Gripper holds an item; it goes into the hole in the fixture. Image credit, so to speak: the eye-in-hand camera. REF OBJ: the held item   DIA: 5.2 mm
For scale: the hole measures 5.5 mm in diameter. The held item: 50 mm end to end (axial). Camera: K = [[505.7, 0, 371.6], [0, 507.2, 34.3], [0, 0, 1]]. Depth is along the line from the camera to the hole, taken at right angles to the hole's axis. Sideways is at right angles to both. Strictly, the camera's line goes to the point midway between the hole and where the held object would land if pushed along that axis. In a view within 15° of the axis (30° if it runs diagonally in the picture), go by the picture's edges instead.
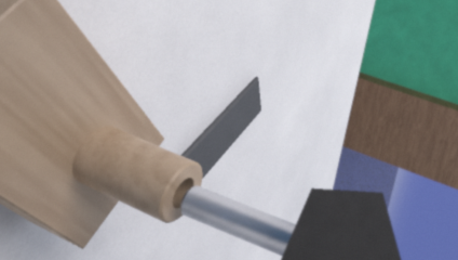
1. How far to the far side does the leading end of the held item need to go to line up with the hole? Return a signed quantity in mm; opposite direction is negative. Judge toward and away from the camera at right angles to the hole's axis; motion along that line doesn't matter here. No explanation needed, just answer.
0.3

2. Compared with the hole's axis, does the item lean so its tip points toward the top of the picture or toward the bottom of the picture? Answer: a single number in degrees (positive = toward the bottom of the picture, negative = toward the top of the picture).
1.9

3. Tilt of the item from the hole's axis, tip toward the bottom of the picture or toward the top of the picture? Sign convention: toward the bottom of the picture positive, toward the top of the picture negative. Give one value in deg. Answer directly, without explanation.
1.9

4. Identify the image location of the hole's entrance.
[183, 192]

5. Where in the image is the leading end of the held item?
[187, 198]

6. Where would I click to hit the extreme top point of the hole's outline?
[191, 177]

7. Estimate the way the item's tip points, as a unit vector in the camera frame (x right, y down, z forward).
[-0.93, -0.26, 0.25]

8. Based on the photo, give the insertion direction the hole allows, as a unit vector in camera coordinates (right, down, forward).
[-0.92, -0.28, 0.28]

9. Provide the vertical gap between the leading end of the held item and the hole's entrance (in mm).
1.4

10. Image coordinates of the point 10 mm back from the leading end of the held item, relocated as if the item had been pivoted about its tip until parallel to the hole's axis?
[236, 220]

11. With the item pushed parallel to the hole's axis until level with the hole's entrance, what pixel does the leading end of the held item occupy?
[180, 196]

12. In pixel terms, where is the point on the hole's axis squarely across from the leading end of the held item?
[189, 195]
